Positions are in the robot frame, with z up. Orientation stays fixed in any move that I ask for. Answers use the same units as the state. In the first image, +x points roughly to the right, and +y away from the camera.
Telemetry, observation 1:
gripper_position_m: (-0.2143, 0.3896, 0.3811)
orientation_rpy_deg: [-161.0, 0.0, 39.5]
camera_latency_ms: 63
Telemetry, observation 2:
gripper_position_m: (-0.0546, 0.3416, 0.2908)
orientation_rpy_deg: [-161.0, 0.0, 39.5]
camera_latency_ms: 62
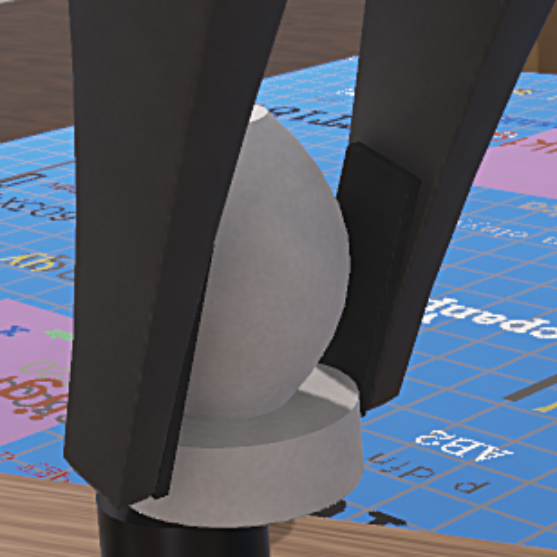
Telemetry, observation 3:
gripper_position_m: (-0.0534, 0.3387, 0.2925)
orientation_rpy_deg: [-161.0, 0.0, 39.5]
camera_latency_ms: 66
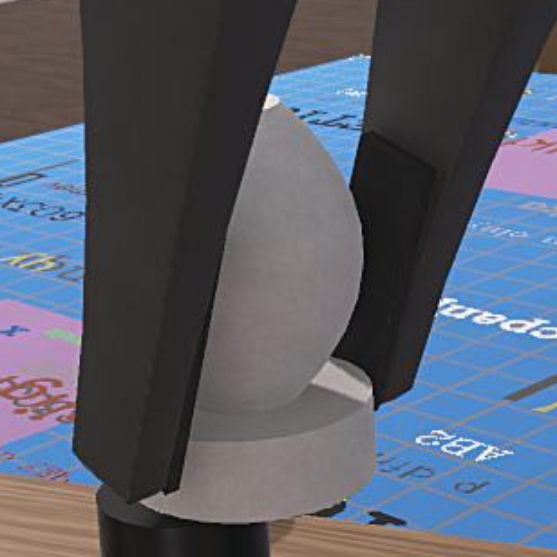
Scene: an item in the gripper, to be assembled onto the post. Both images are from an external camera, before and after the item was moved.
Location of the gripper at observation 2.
(-0.0546, 0.3416, 0.2908)
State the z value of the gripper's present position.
0.2925
